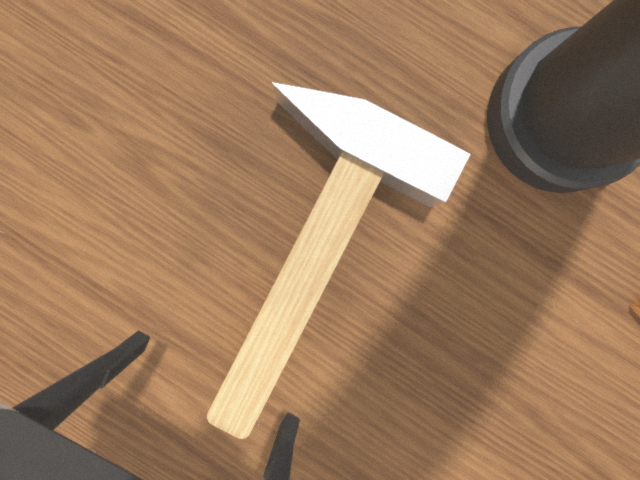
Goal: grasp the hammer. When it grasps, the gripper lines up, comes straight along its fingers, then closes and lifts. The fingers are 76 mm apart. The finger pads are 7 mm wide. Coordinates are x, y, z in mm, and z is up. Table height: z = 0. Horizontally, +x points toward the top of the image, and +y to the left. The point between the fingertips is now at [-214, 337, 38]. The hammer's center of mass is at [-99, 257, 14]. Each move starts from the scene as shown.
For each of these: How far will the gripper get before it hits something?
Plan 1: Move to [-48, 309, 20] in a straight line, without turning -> About 137 mm
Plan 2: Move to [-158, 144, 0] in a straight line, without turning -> About 85 mm
